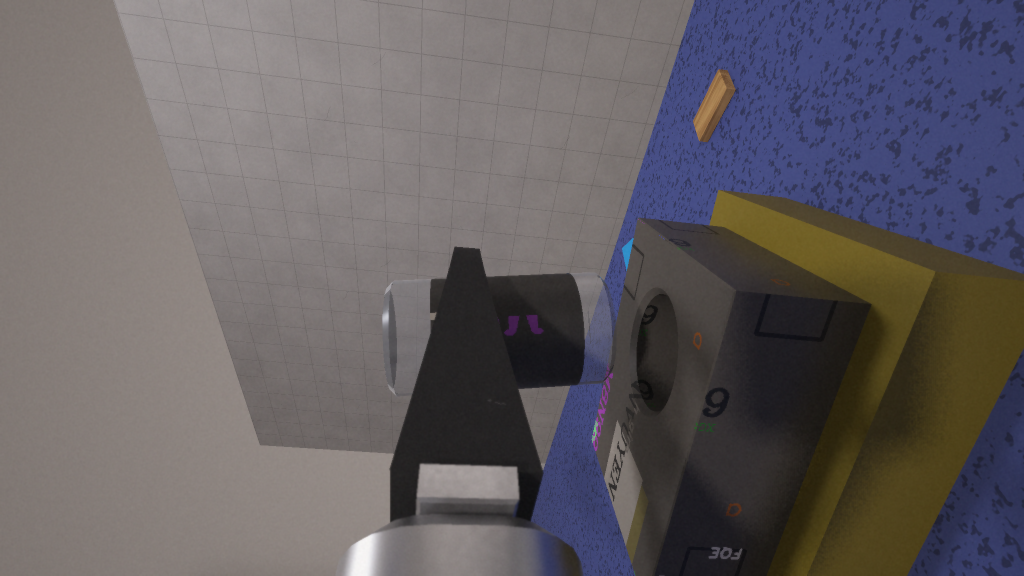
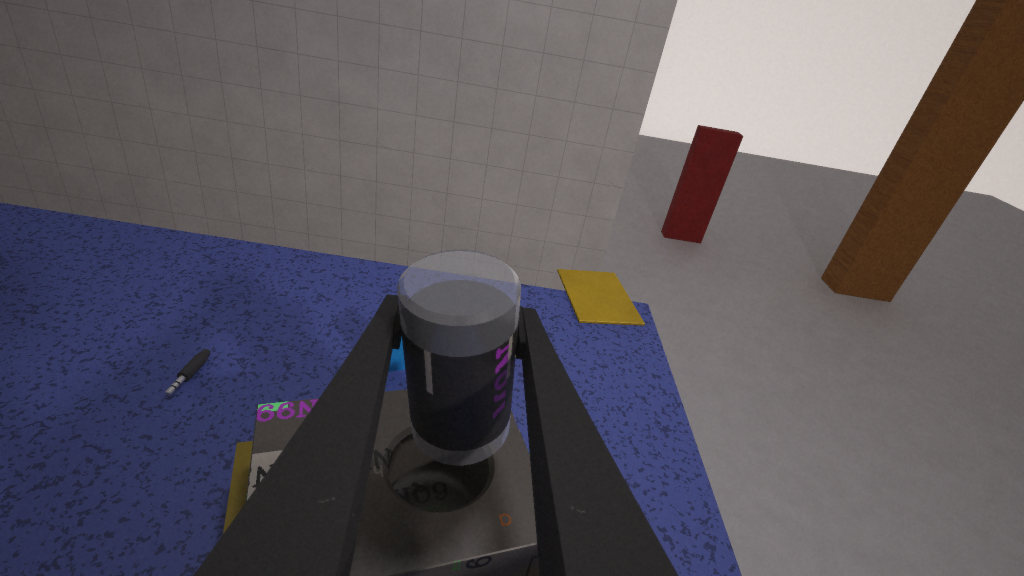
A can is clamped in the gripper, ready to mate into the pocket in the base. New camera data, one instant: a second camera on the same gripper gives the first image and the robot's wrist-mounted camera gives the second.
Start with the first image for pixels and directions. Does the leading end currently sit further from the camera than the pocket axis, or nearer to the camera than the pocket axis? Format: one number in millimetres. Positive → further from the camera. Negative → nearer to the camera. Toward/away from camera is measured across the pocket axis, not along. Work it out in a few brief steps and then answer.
The first image: leading end at [601, 327], pocket at [650, 351]
The second image: leading end at [460, 425], pocket at [439, 462]
Let g be the gap along the axis, d the offset away from the first image's camera, and s the offset downward in the first image
s ≈ -6.7 mm
In the first image it looks 16.5 mm out along the axis: 0.93 g + 0.36 d + 0.01 s = 16.5
In the second image it looks 6.3 mm across the axis (right is positive): -0.66 d - 0.75 s = 6.3
Solving: g = 18.6 mm, d = -1.9 mm
=> -1.9

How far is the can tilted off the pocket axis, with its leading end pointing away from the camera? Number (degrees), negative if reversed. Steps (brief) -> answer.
If it were straight, the can would be seen about 74° from end-on
It's seen about 74° from end-on
Its back end leans 74 - 74 = 0°
=> 0

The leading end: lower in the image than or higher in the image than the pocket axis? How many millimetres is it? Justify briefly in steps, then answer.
Leading end at [601, 327], pocket at [650, 351]
Gap along the axis ≈ 18.4 mm
Pushed straight in, it lands at [654, 331]
Its miss has a component of 19.7 px toward the top of the picture
Scale that way ≈ 2.94 px/mm
Offset = 19.7 / 2.94 = 6.7 mm
=> 6.7 mm higher
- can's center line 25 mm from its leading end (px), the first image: [527, 331]
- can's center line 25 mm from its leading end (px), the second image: [460, 381]
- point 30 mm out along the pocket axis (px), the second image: [446, 408]
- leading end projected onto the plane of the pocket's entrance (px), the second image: [456, 457]

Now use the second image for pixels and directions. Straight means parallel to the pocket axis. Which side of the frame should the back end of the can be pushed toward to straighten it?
Right

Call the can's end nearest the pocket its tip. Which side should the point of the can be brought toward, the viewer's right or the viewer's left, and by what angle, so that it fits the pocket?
The viewer's left, 6°
